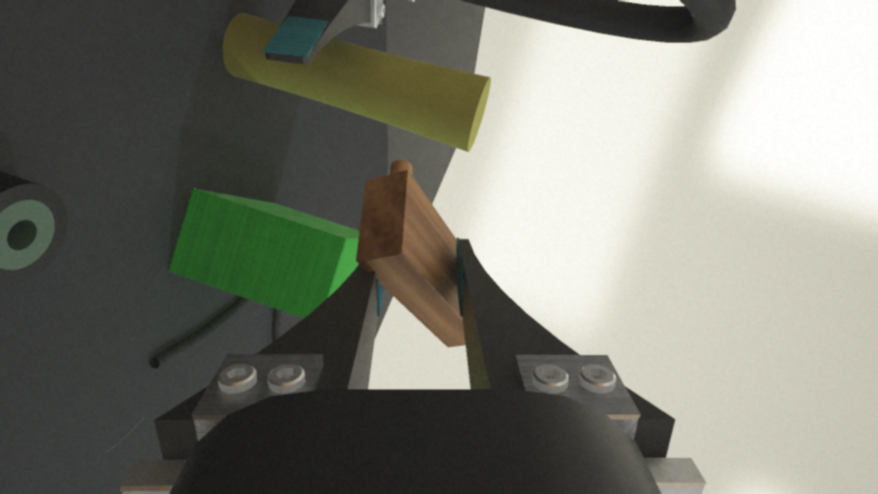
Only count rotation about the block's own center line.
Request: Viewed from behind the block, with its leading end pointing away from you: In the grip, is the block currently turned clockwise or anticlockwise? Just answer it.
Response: anticlockwise
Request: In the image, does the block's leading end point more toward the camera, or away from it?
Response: away
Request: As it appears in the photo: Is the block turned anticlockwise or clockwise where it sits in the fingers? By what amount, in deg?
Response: 24° anticlockwise
